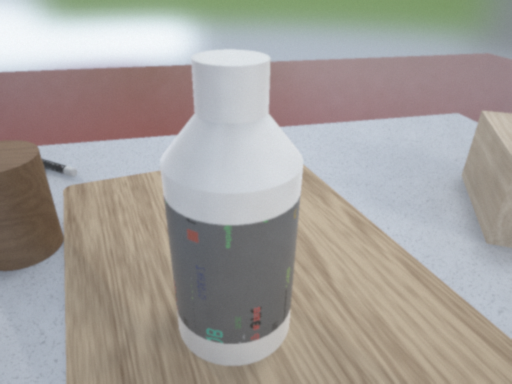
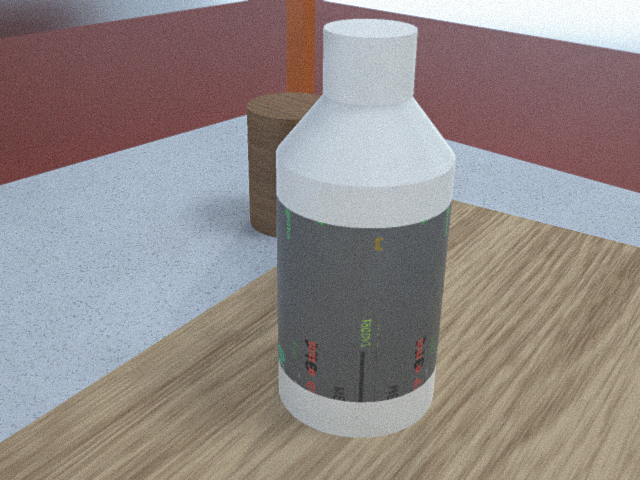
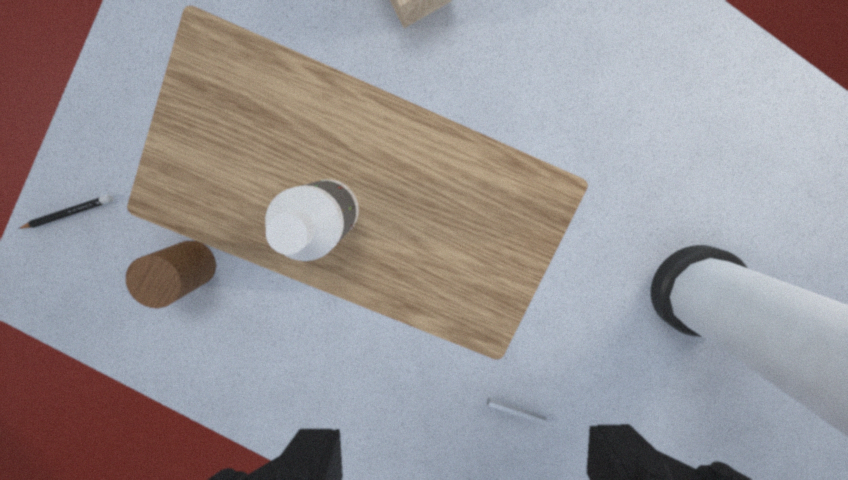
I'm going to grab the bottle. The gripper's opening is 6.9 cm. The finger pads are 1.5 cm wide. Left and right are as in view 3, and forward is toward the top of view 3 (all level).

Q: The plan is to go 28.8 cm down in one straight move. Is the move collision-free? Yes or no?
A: Yes
